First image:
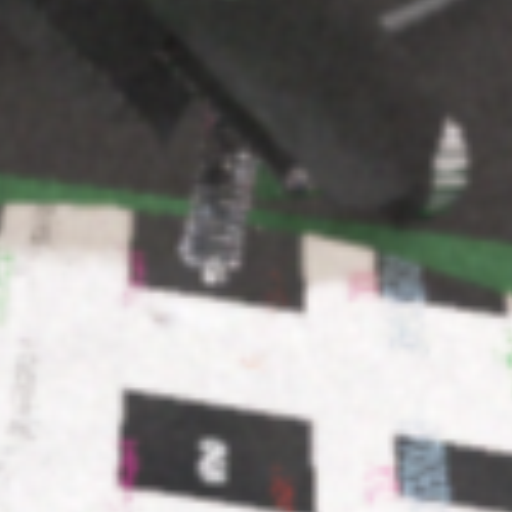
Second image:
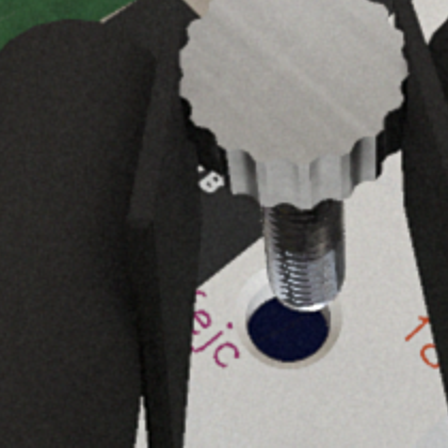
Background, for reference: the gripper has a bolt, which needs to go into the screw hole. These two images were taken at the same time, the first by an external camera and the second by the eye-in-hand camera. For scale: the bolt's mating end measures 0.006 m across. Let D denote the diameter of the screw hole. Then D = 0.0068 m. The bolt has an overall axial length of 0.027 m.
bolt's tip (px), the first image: (209, 259)
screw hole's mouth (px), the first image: (187, 318)
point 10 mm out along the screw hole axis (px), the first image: (204, 228)
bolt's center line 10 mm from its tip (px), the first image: (226, 166)
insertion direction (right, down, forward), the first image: [-0.10, 0.91, 0.40]
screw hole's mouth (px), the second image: (288, 315)
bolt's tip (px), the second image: (306, 275)
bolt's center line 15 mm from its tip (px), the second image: (299, 167)
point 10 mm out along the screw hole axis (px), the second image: (289, 258)
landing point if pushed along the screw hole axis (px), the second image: (304, 314)
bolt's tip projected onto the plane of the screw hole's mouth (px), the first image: (197, 322)

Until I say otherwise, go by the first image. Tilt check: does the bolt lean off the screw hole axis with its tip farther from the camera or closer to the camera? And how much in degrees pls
4 degrees closer

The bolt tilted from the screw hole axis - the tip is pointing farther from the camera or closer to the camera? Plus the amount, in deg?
4 degrees closer

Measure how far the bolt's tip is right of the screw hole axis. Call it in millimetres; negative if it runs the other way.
+1.1

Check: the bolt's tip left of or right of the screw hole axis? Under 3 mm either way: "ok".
ok

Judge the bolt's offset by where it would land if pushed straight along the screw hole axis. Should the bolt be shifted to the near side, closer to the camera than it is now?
No

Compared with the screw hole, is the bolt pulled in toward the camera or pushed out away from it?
Pulled in

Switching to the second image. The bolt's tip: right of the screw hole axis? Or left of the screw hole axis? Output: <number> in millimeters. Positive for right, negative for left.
+1.3
